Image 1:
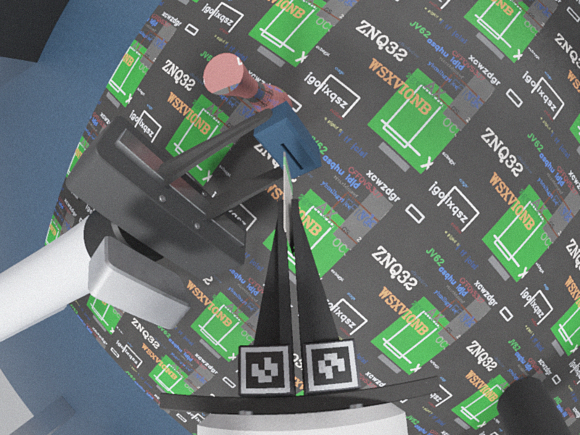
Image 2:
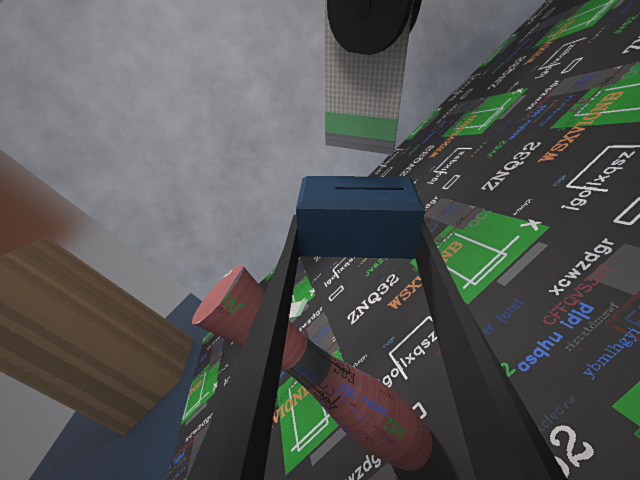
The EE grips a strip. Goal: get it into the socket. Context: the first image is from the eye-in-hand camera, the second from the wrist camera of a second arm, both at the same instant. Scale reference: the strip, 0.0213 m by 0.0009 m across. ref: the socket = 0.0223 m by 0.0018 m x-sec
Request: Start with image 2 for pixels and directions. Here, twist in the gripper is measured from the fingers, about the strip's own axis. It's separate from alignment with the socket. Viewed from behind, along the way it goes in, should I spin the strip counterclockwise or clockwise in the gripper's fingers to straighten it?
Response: clockwise
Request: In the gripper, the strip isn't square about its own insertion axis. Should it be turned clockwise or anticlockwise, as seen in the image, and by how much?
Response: clockwise, 8°
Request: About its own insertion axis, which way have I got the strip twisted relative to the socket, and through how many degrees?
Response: Clockwise, through 22 degrees.
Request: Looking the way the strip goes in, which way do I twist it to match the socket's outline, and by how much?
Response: Counterclockwise, 22°
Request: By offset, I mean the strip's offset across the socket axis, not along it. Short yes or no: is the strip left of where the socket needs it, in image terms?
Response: Yes
